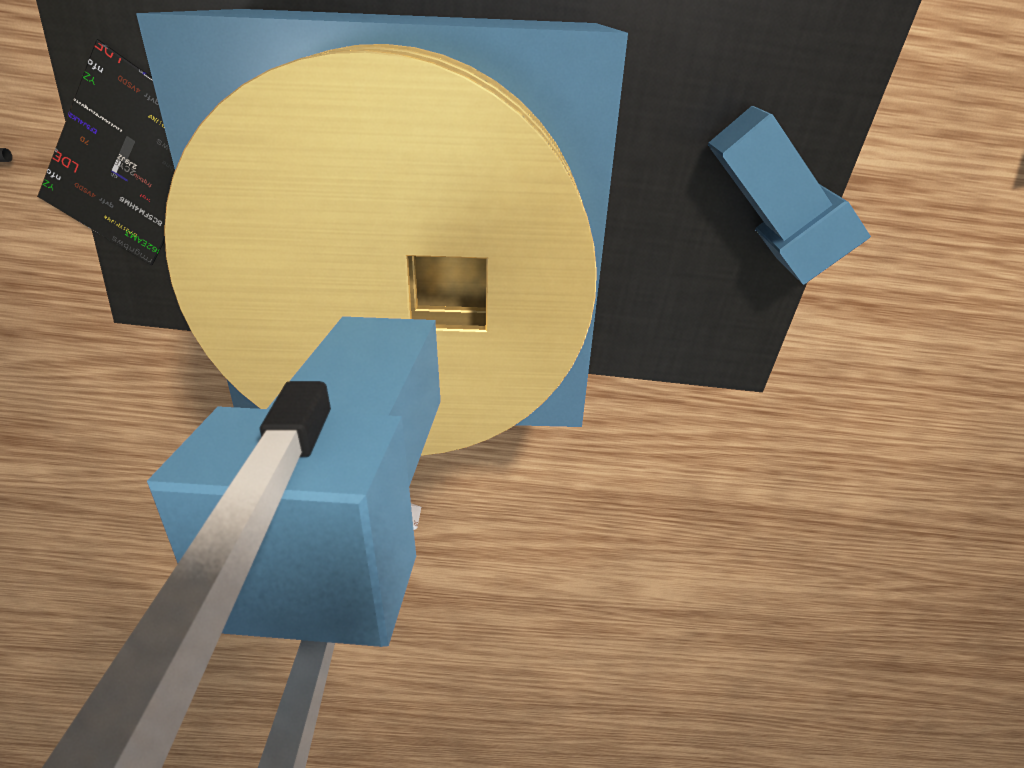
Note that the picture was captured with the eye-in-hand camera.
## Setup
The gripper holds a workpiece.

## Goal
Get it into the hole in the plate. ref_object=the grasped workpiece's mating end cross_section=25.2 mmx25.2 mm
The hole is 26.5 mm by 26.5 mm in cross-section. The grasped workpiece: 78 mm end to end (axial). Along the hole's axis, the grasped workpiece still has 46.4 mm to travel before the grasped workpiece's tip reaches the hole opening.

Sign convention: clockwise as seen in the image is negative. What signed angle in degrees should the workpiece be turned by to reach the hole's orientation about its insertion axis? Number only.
-2
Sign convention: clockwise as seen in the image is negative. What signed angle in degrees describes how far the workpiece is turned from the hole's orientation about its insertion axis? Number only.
2
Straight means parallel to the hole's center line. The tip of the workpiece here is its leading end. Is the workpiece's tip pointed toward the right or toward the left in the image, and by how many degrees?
Toward the right, 6°
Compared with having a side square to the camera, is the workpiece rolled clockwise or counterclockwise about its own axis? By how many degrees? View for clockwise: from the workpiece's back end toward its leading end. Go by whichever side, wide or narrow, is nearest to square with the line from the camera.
counterclockwise, 30°
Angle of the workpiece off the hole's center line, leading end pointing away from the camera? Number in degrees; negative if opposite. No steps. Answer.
0
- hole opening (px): [447, 294]
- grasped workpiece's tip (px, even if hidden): [393, 358]
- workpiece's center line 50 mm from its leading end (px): [331, 470]
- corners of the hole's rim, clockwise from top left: [406, 256], [486, 259], [485, 330], [410, 328]
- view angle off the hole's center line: 25°
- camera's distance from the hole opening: 21.4 cm
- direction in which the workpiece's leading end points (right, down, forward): [0.09, -0.50, 0.86]
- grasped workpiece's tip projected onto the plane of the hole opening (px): [415, 291]
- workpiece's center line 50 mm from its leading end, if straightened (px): [354, 477]
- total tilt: 6°
